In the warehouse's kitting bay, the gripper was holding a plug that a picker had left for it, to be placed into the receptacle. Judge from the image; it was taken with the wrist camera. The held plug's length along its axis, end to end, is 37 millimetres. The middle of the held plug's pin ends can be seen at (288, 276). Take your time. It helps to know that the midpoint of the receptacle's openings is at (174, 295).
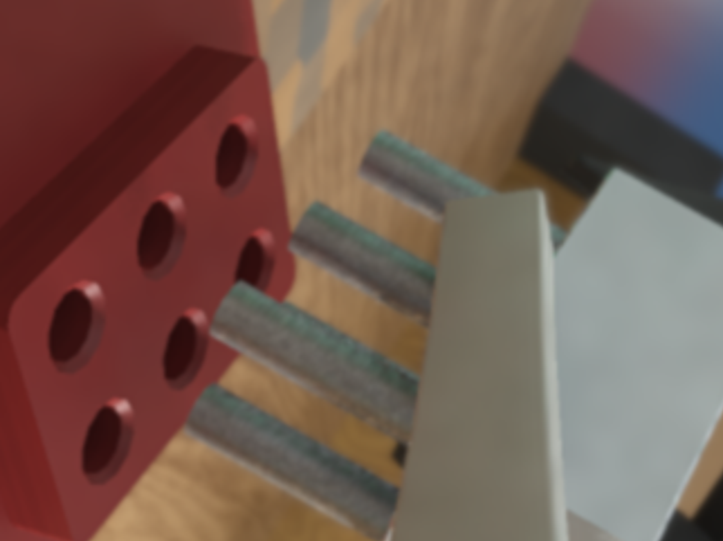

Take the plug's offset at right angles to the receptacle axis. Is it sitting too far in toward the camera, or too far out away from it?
Too far out away from it
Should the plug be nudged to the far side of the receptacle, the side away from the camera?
No
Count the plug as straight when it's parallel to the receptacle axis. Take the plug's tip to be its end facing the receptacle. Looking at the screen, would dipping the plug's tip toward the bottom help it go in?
Yes
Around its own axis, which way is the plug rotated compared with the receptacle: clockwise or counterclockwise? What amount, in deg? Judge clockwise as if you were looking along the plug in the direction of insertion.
clockwise, 2.5°
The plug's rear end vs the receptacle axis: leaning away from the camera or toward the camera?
away
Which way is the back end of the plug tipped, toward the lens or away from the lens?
Away from the lens
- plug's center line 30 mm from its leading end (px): (600, 453)
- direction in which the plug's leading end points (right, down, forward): [-0.87, -0.49, 0.04]
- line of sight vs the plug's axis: 77.3°
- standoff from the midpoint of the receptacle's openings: 7.6 mm
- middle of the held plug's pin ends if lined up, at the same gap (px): (256, 316)
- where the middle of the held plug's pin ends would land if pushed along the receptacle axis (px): (208, 256)
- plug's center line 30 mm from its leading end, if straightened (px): (627, 361)
